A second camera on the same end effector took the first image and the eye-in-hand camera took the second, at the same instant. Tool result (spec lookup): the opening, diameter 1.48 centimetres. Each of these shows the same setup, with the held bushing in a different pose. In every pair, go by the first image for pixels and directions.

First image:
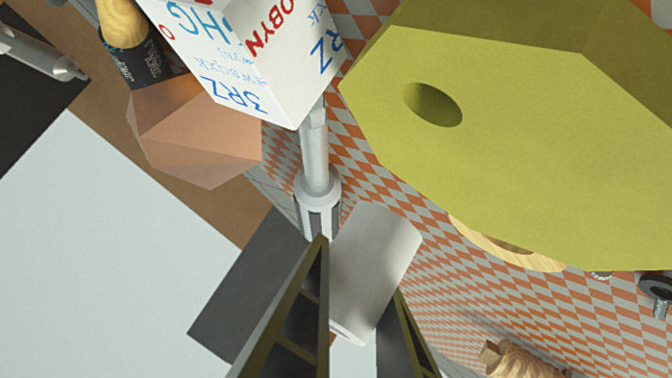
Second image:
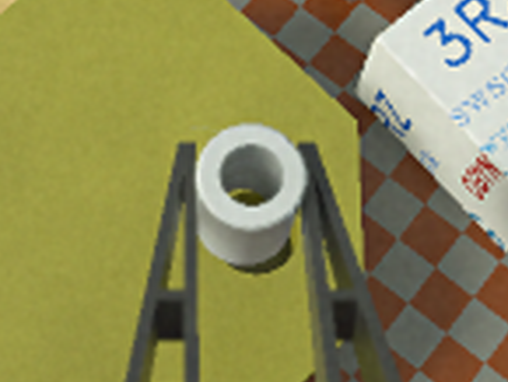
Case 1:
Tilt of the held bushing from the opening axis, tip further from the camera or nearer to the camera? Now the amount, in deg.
0°

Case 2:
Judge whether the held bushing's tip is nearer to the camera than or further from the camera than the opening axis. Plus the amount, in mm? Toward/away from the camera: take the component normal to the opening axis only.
3.8 mm nearer

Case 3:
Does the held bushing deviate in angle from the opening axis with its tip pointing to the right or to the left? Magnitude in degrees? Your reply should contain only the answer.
0°

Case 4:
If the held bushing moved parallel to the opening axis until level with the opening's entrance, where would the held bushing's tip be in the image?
(454, 108)

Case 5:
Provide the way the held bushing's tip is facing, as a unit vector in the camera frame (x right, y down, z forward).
[0.50, -0.79, 0.36]

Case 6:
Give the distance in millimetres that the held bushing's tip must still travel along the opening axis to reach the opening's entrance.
28.8 mm

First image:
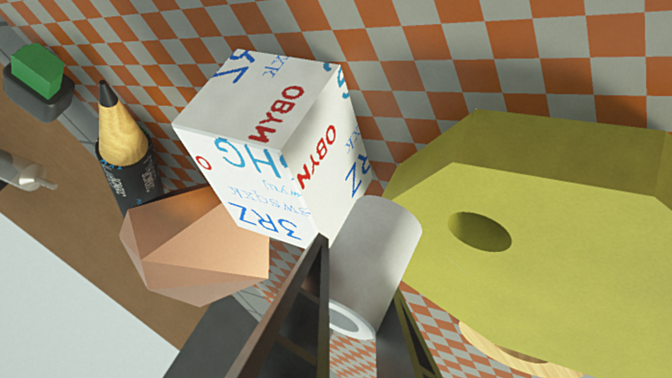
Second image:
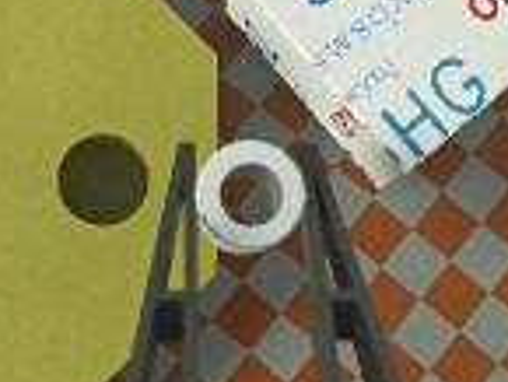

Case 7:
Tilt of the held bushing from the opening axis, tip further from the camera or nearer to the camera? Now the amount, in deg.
0°

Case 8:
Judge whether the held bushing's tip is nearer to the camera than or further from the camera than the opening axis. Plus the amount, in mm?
12.8 mm nearer

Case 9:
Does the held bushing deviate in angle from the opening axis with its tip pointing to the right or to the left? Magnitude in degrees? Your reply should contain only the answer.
0°

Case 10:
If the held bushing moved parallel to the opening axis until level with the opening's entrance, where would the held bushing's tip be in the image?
(412, 168)

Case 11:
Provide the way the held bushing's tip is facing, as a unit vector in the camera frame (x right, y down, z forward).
[0.43, -0.73, 0.53]

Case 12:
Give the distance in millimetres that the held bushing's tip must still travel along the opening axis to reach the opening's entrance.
13.1 mm

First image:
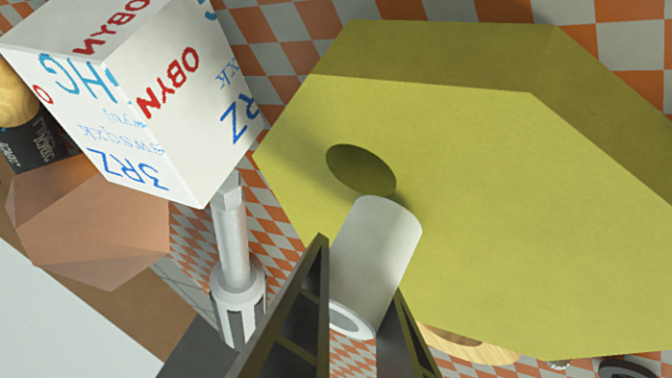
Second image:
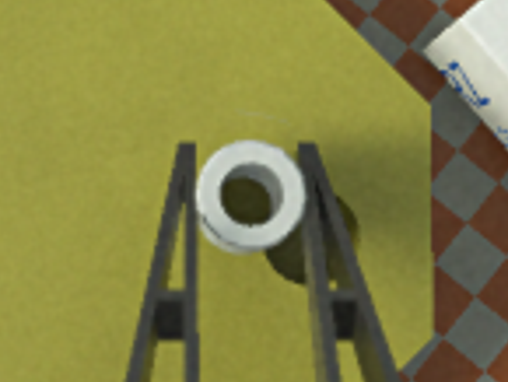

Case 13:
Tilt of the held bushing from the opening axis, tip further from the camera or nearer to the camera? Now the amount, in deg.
2° nearer

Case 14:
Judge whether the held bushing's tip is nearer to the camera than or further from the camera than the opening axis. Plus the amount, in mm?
6.8 mm further

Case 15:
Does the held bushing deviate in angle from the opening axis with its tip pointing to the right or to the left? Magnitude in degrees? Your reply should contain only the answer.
0°

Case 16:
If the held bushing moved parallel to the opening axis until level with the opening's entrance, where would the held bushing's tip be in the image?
(392, 209)

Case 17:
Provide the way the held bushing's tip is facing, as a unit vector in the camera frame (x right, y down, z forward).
[0.43, -0.73, 0.53]

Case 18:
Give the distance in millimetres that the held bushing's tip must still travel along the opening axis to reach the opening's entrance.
2.4 mm
